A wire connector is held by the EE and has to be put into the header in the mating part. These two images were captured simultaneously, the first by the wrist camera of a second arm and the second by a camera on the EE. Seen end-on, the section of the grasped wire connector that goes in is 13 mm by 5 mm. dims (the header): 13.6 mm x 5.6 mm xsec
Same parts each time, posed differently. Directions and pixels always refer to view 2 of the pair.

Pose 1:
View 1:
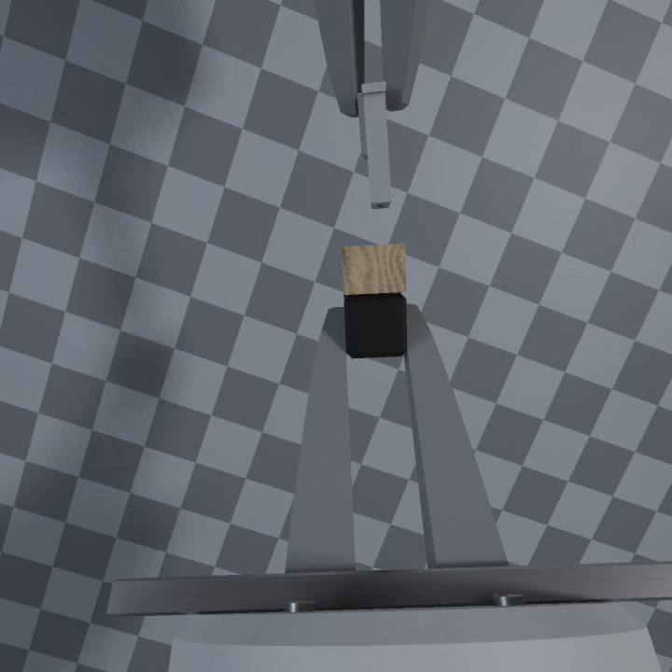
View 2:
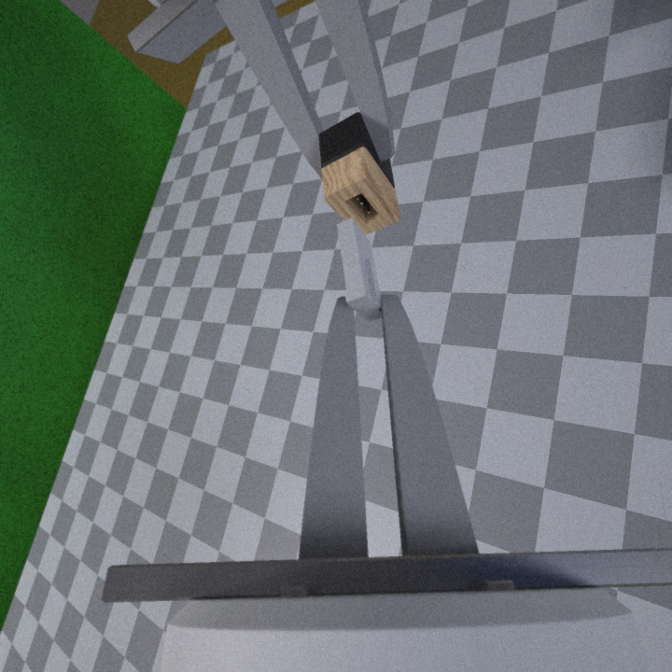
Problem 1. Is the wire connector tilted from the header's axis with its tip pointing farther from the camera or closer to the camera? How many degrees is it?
0°
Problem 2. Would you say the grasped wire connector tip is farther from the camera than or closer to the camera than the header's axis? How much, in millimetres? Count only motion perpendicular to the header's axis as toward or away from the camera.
closer, 2.2 mm
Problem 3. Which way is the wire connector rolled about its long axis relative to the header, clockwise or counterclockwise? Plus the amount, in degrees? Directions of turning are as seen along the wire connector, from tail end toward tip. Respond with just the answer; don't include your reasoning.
clockwise, 4°
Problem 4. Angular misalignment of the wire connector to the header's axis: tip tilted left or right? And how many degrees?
left, 2°
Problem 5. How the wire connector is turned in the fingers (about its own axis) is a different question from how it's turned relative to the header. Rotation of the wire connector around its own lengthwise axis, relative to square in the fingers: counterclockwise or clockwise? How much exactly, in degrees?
counterclockwise, 26°
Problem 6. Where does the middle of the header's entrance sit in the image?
[363, 209]
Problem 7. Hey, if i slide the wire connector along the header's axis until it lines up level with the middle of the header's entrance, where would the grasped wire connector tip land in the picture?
[350, 206]

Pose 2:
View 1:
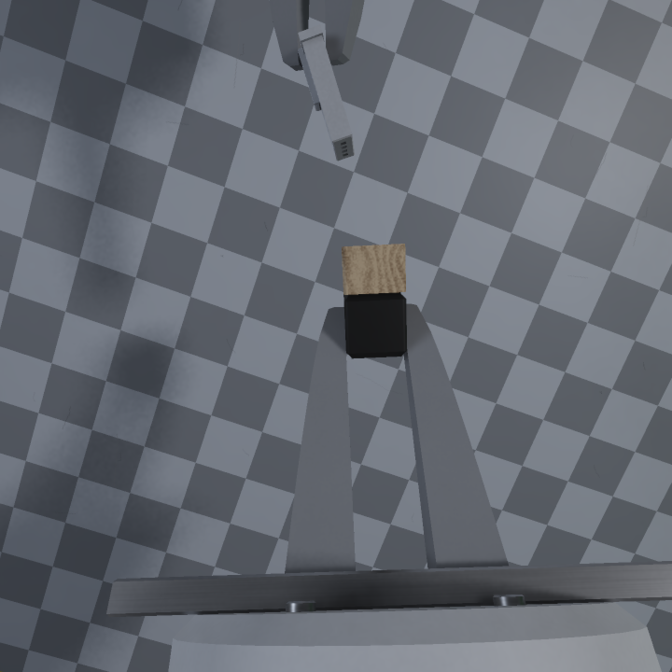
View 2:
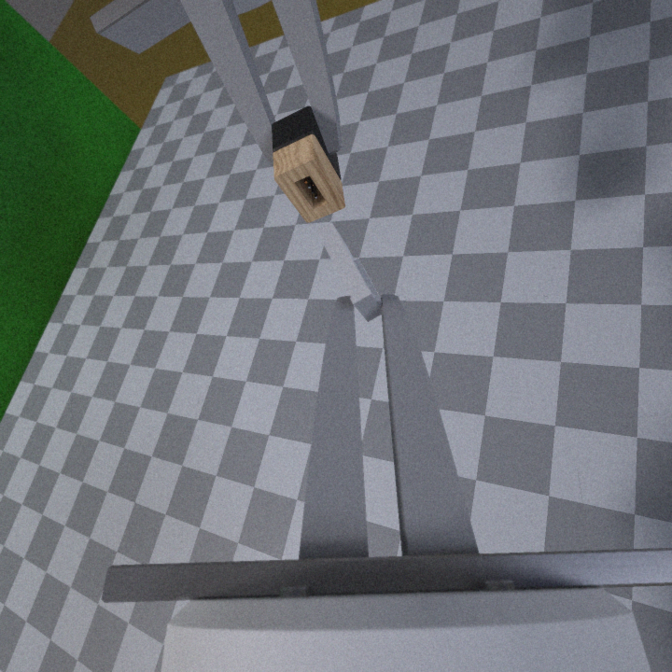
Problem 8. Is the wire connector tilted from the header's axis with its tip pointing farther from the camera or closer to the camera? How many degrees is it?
closer, 4°
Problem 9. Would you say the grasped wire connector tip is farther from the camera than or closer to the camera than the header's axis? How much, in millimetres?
closer, 4.5 mm
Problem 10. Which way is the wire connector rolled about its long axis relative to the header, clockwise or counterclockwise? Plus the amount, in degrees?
clockwise, 3°
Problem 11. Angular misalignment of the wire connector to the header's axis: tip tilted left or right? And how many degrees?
left, 17°
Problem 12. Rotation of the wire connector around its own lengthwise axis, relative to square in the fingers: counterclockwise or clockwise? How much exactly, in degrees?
counterclockwise, 19°
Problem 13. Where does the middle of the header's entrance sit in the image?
[311, 193]
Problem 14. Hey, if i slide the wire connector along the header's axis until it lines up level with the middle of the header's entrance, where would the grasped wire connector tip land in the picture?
[324, 181]

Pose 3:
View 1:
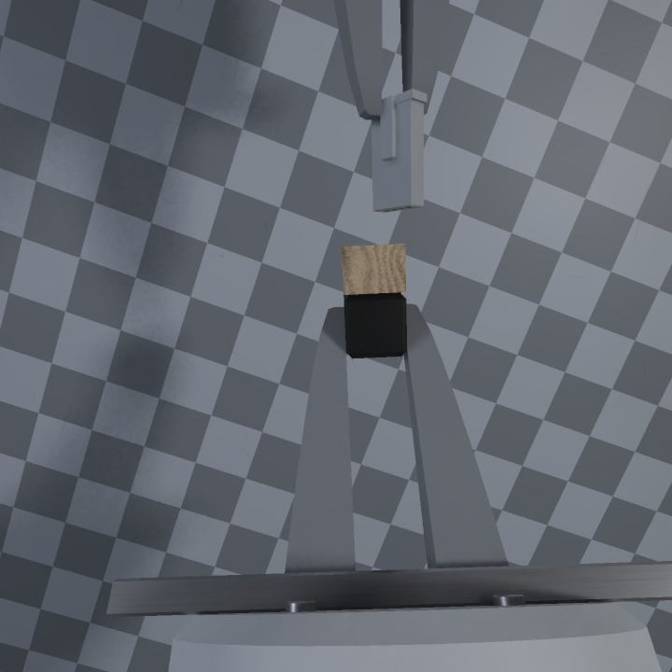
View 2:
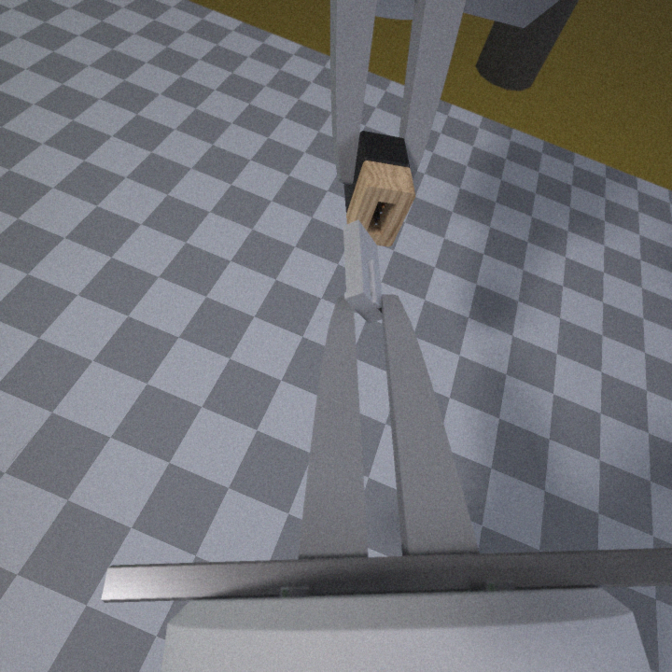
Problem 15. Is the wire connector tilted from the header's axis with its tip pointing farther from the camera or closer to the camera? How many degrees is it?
closer, 1°
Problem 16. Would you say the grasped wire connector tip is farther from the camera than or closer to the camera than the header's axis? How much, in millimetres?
closer, 3.4 mm
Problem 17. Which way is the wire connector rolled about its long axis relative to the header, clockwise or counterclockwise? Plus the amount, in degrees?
counterclockwise, 42°
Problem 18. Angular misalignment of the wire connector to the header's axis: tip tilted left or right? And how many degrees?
right, 1°
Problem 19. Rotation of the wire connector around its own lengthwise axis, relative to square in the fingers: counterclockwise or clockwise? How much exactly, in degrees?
counterclockwise, 28°
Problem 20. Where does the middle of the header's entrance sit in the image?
[380, 219]
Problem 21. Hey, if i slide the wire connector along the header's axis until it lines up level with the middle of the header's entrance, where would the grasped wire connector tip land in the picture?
[358, 214]

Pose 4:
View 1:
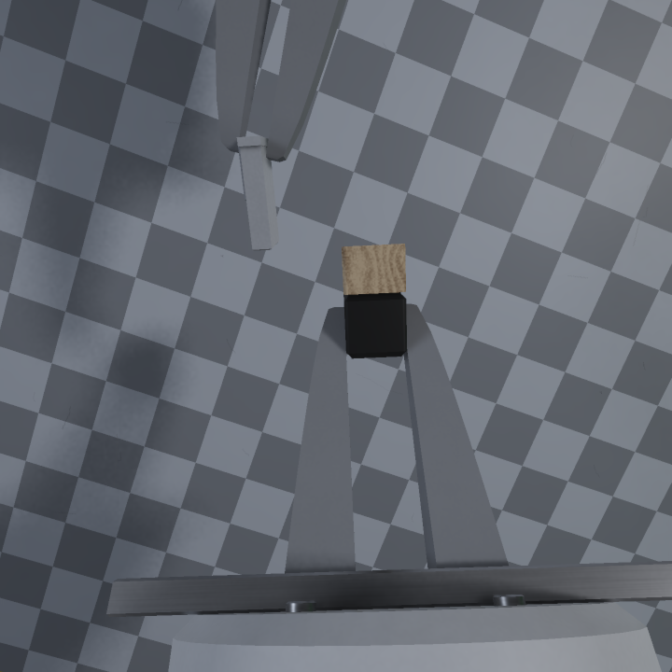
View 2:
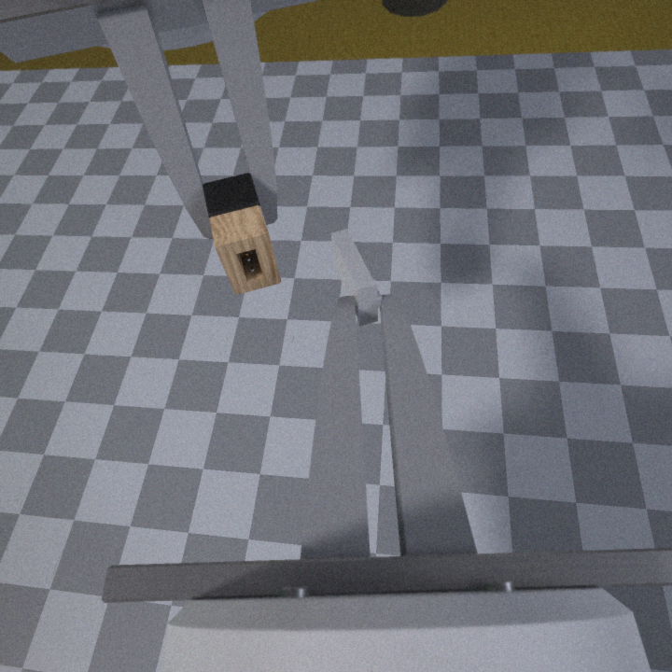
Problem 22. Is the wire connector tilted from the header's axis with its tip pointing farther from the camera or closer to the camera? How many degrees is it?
farther, 10°
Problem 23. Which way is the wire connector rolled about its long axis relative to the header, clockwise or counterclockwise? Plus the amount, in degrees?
clockwise, 1°
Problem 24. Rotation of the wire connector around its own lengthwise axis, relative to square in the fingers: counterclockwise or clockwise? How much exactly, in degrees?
counterclockwise, 3°
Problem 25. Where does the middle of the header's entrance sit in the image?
[250, 266]
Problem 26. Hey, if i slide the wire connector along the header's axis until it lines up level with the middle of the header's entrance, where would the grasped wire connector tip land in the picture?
[339, 244]

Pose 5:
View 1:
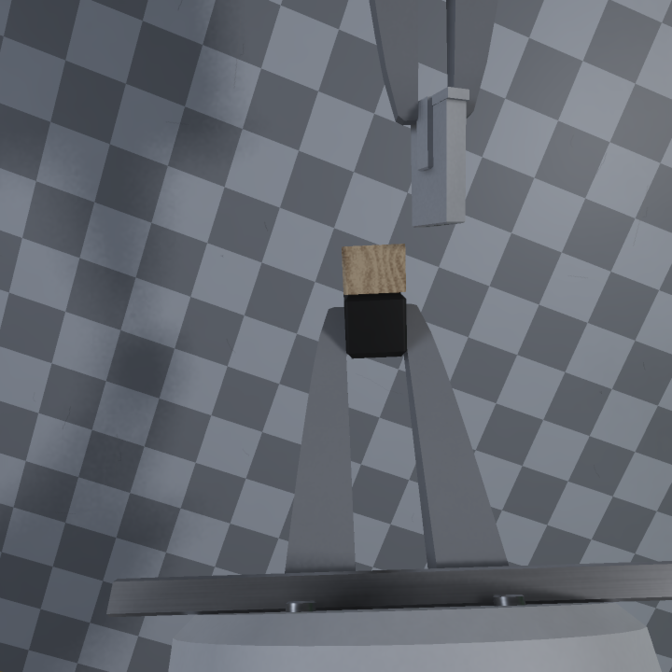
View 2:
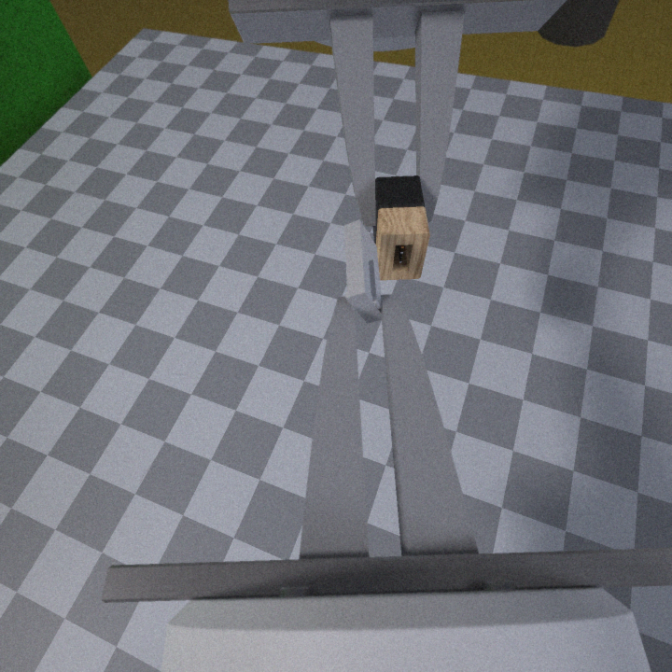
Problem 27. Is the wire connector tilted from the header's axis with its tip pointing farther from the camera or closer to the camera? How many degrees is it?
0°
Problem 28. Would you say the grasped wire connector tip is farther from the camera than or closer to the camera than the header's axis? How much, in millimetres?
closer, 17.8 mm
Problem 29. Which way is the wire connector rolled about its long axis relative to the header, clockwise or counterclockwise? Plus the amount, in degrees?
counterclockwise, 25°
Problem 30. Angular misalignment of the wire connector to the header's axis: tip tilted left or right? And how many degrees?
0°
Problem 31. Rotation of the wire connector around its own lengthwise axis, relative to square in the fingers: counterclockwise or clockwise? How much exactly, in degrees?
counterclockwise, 25°
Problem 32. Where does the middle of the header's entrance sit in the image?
[402, 258]
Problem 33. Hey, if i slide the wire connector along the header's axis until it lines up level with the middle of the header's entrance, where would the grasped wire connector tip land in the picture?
[360, 226]
